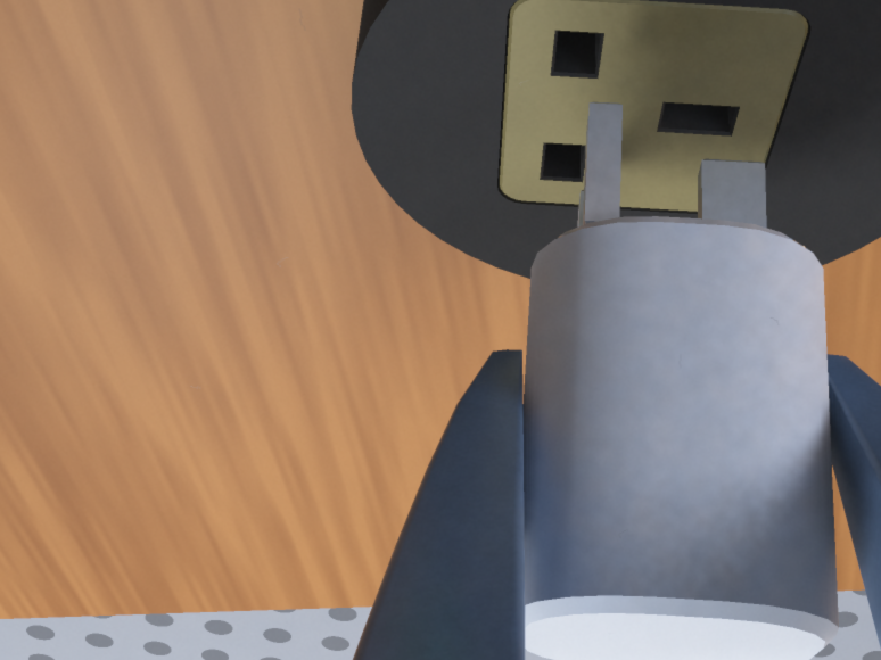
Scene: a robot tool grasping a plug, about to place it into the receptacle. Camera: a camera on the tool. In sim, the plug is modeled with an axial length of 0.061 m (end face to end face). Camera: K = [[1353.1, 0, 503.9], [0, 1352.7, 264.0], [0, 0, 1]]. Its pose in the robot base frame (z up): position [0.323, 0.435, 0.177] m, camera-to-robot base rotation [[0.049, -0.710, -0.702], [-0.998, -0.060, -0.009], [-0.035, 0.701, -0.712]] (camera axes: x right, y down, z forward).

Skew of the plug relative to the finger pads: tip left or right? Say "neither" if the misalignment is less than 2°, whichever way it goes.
right
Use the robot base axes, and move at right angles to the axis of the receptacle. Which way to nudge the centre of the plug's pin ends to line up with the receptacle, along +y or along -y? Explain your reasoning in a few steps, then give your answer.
Move right ≈ -3.9 mm, along [0.14, -0.99, 0.03]
Move farther from the camera ≈ -0.1 mm, along [-0.97, -0.15, -0.20]
y: -3.9 × -0.99 + -0.1 × -0.15 = 3.9 mm
Final answer: +y
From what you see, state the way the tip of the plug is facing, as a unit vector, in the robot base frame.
[0.34, -0.01, -0.94]
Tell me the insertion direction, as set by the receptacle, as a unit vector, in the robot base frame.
[0.20, 0.00, -0.98]
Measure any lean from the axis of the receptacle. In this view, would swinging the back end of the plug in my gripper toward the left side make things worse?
Yes
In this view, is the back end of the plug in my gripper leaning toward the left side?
Yes
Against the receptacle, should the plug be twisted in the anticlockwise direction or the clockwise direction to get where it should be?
clockwise
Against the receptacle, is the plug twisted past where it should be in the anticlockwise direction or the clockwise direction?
anticlockwise
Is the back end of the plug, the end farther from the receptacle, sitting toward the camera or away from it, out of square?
Away from it
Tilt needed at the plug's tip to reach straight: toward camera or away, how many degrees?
Away, 8°
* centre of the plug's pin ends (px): [672, 163]
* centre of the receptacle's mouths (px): [641, 115]
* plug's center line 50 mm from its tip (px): [669, 547]
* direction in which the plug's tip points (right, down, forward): [0.06, -0.90, 0.43]
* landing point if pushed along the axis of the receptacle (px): [671, 115]
